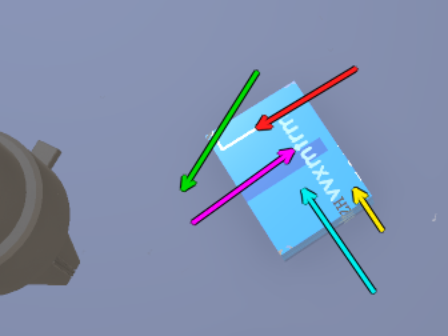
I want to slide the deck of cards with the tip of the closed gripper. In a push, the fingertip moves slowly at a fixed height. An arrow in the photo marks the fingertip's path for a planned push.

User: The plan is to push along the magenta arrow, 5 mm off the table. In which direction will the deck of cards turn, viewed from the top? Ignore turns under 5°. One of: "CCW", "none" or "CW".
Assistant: CW
